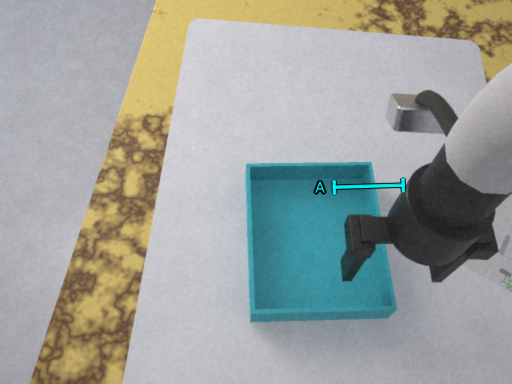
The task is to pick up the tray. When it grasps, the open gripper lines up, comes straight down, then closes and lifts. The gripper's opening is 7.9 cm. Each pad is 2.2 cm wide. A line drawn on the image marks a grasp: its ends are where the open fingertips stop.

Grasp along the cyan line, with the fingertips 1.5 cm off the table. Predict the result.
It's held firmly, and lifts cleanly.
